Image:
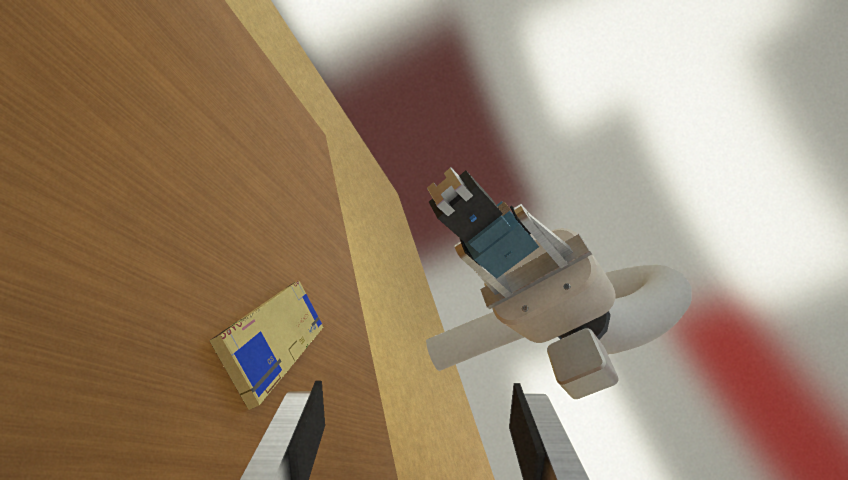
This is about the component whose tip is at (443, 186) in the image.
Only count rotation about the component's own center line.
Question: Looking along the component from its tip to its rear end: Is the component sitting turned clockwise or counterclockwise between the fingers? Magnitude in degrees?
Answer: Counterclockwise, 9 deg

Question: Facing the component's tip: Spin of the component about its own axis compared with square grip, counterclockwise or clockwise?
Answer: Counterclockwise

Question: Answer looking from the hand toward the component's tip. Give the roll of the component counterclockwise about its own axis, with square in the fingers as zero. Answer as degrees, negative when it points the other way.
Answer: -9

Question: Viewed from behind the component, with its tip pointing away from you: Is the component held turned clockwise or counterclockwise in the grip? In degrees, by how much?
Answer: Clockwise, 9 deg
